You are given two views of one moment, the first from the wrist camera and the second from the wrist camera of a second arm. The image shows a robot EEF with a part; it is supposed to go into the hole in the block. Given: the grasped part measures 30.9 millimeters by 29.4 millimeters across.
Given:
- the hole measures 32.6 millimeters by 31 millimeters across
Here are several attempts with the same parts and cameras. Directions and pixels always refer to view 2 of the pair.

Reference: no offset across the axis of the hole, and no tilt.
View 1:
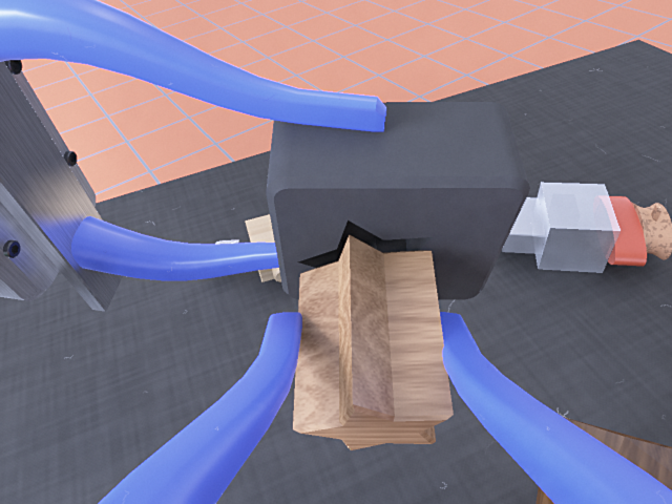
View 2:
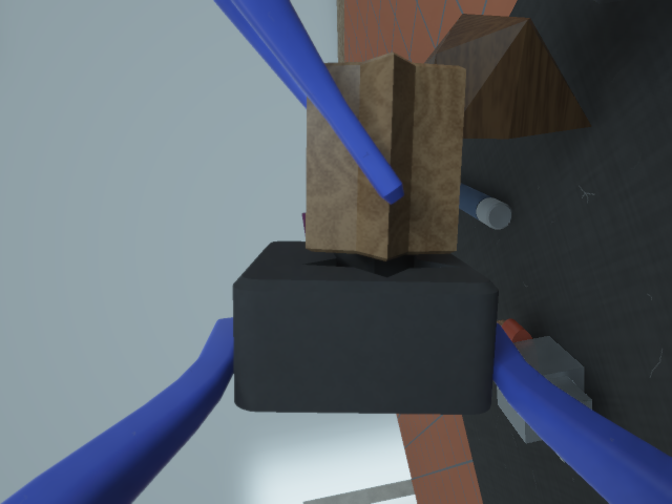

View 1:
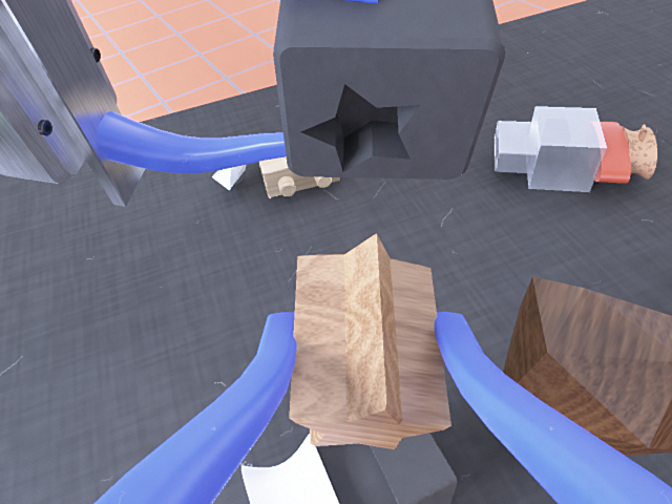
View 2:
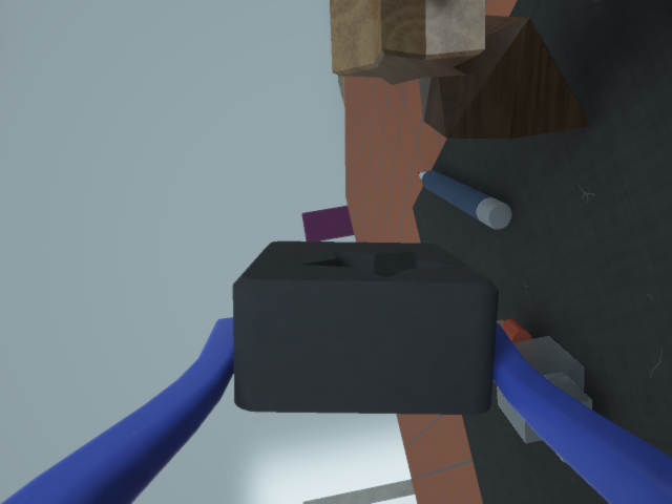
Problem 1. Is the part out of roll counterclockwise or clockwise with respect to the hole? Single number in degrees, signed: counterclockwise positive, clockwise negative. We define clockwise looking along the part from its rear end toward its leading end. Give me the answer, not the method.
-27
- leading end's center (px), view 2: (411, 70)
